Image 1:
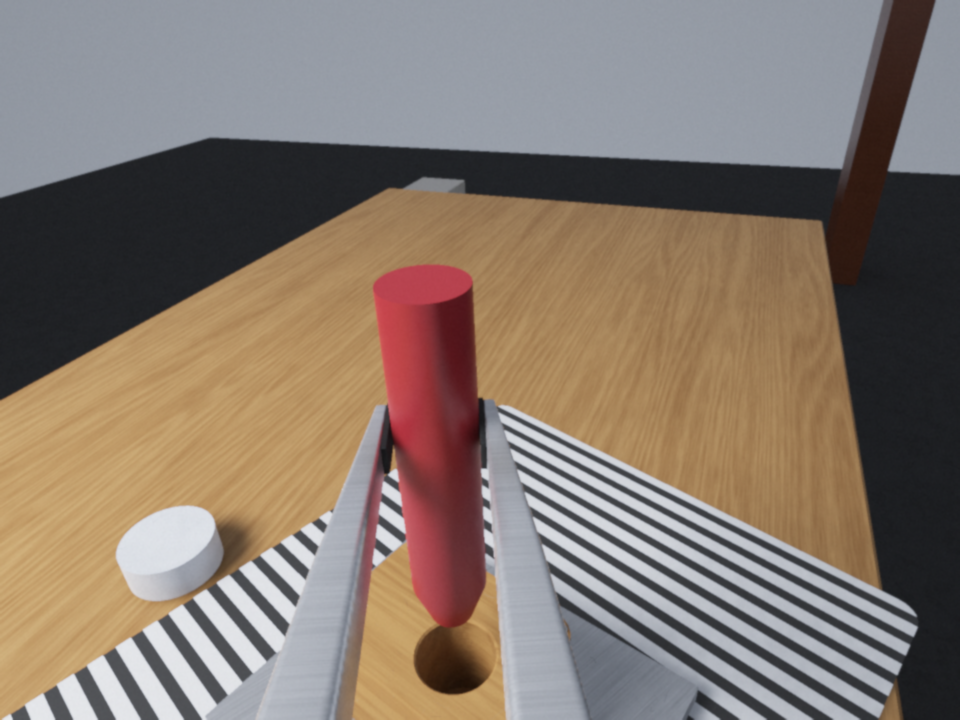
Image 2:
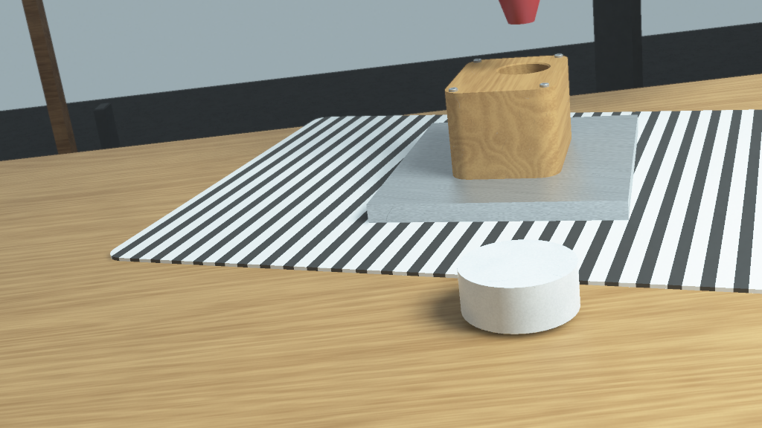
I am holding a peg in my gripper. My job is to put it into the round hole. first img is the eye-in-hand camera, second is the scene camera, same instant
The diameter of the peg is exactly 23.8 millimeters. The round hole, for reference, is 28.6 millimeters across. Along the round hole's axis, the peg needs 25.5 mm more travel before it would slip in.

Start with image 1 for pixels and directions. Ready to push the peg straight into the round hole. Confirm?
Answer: Yes. It's lined up and straight, so guide it straight in.
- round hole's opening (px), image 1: (455, 654)
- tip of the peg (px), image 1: (452, 608)
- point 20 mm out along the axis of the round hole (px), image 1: (452, 617)
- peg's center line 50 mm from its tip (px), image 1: (441, 494)
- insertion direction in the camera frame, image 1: [0.04, 0.86, 0.51]
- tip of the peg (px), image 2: (521, 22)
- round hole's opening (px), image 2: (523, 68)
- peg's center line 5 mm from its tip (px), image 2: (520, 12)
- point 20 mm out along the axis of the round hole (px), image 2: (520, 32)
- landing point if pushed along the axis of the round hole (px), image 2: (524, 67)
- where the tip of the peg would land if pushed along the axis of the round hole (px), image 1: (456, 656)
